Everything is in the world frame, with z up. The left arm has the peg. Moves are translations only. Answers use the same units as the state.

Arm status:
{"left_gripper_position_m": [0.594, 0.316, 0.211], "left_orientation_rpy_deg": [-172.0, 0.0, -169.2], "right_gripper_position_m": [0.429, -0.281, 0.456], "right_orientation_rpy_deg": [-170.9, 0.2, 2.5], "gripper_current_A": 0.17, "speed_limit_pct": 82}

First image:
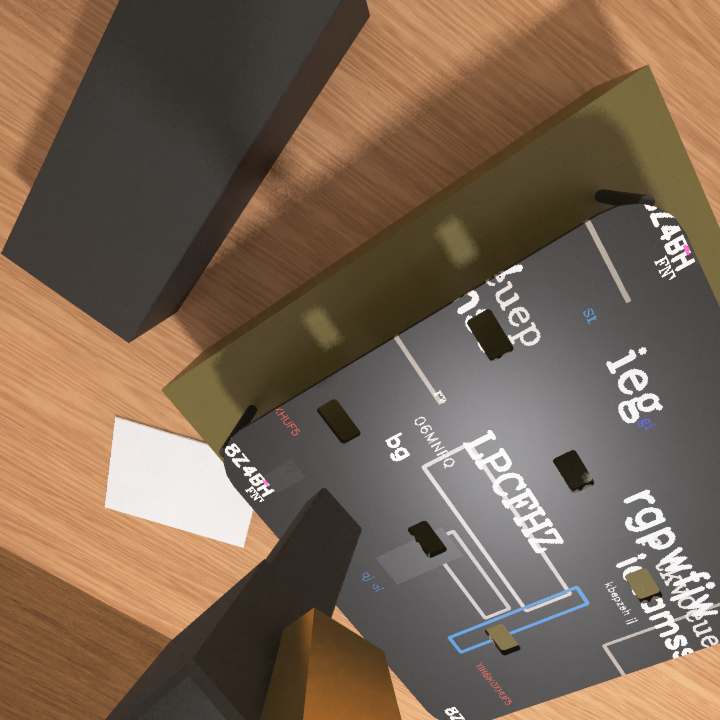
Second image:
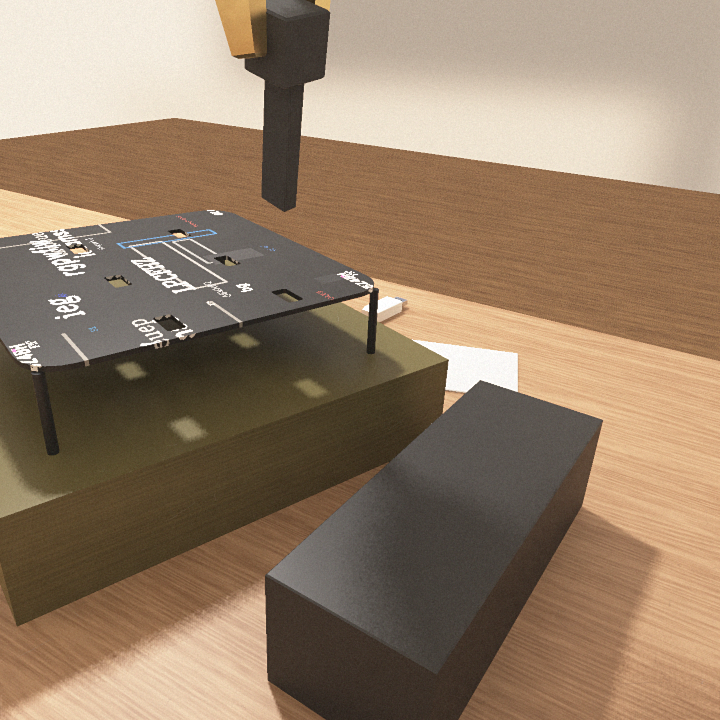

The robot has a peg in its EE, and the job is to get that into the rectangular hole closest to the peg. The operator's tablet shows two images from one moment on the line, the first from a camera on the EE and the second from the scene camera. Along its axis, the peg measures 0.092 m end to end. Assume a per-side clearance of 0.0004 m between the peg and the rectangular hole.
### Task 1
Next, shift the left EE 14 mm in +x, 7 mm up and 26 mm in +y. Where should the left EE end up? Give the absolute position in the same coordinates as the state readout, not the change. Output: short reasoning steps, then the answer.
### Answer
Now at [0.594, 0.316, 0.211]
Move by [0.014, 0.026, 0.007]
x: 0.594 + 0.014 = 0.608
y: 0.316 + 0.026 = 0.342
z: 0.211 + 0.007 = 0.218
Answer: [0.608, 0.342, 0.218]
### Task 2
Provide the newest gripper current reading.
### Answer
0.17 A
